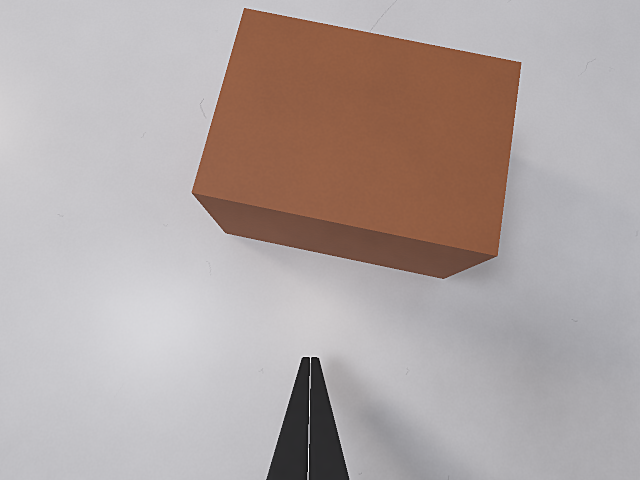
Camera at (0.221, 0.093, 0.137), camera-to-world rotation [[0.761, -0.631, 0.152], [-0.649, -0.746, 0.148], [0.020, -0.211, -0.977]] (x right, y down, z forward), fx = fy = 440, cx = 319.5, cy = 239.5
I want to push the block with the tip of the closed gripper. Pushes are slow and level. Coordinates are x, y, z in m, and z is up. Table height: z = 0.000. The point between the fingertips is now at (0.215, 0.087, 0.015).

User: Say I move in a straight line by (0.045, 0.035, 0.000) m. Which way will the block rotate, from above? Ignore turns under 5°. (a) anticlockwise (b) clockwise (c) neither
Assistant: c

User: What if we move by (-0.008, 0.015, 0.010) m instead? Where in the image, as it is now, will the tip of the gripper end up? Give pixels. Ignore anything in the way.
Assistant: (246, 347)

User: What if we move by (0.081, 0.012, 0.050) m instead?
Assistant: (596, 49)
